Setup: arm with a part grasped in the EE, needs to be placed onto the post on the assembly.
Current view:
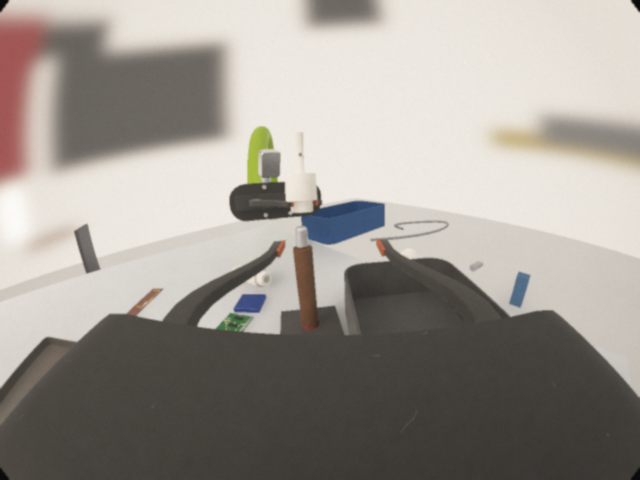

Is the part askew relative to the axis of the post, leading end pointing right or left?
left

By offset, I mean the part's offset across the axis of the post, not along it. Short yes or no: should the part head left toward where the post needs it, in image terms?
Yes

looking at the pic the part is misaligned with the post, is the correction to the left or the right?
to the left

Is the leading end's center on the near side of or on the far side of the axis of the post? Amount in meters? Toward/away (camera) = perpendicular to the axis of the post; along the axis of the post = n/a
Unclear from this view: somewhere between 0.0060 m to the far side and 0.0200 m to the far side. I'd look again from closer, or from another side.

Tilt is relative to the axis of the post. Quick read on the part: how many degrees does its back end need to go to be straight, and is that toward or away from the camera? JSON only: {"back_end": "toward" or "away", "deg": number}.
{"back_end": "toward", "deg": 6}

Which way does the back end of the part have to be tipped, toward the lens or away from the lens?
Toward the lens

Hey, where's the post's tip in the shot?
(300, 226)

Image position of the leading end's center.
(301, 211)

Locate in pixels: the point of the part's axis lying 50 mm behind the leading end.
(299, 157)

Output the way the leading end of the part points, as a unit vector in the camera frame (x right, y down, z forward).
[0.03, 0.98, 0.21]

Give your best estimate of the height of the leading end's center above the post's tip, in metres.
0.0109 m

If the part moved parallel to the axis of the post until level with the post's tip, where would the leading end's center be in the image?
(302, 222)

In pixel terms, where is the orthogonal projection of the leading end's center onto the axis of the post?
(299, 214)

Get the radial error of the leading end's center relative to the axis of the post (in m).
0.0143 m
